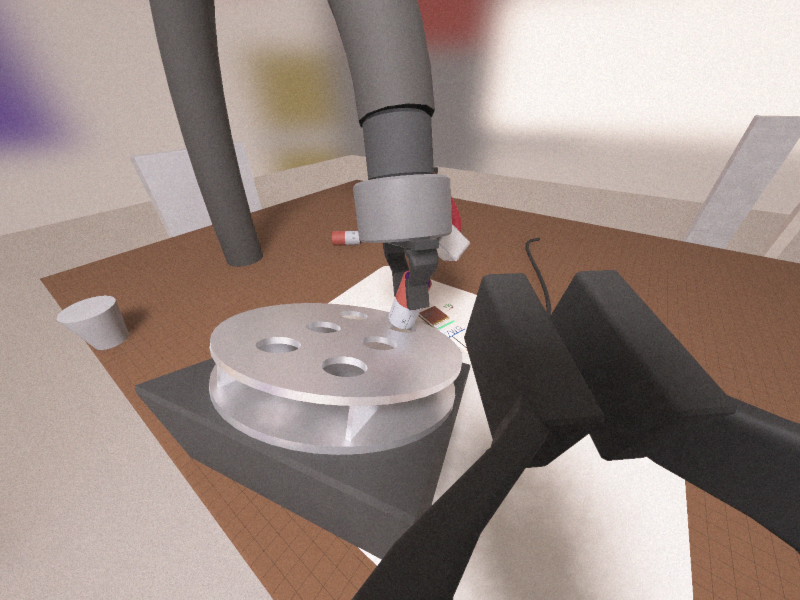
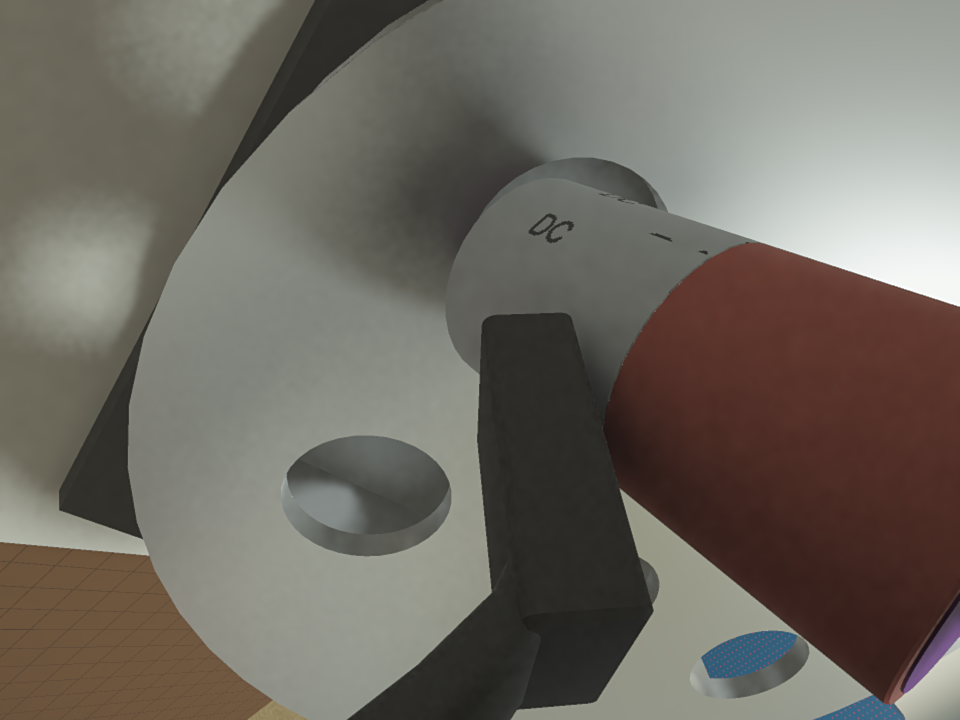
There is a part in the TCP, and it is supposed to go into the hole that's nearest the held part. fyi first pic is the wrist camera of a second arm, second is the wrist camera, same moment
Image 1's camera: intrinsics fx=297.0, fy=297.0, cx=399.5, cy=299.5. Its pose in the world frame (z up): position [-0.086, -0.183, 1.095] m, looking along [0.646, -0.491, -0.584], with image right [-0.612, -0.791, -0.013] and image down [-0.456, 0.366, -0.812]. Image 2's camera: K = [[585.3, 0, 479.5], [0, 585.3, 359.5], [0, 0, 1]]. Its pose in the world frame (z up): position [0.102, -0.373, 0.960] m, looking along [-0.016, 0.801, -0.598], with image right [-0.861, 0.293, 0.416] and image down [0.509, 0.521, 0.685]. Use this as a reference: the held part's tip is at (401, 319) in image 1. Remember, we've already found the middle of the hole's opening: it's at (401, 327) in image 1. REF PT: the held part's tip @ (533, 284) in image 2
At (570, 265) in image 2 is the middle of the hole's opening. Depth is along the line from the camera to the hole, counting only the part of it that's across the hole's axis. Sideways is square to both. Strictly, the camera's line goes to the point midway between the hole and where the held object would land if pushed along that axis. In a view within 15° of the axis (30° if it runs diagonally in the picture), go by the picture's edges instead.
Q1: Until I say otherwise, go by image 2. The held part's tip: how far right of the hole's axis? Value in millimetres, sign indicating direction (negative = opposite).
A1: -5.3
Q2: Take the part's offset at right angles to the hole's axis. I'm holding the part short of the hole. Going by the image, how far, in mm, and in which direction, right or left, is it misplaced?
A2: 5.3 mm, left
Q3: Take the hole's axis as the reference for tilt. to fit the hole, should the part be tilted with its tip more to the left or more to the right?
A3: right
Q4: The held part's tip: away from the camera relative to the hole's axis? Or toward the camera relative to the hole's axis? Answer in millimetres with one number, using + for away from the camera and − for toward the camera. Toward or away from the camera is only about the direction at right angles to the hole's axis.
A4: -3.0
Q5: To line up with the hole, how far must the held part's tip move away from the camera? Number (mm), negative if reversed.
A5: +3.0
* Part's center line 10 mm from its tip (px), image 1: (404, 312)
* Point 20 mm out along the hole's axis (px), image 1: (404, 307)
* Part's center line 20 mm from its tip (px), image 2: (656, 351)
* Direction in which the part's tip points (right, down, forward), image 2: [-0.55, -0.43, 0.71]
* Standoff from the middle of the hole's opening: 6.1 mm
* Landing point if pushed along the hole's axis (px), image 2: (525, 264)
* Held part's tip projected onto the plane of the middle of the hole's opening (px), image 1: (400, 325)
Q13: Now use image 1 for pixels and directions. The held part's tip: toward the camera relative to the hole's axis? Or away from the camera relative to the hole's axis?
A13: Away
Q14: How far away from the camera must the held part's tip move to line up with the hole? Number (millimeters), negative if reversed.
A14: -5.8
